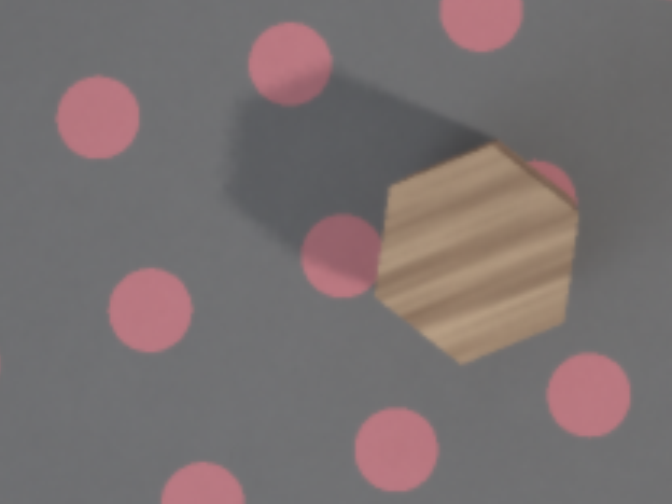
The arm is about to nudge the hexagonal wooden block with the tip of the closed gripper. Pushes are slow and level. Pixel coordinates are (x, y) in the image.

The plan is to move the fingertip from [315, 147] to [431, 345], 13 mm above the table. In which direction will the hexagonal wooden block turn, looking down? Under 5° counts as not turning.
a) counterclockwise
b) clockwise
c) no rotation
a

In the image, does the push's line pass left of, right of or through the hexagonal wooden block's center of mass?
Left of it

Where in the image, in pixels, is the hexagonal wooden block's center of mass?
[480, 243]

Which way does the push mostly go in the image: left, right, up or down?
down
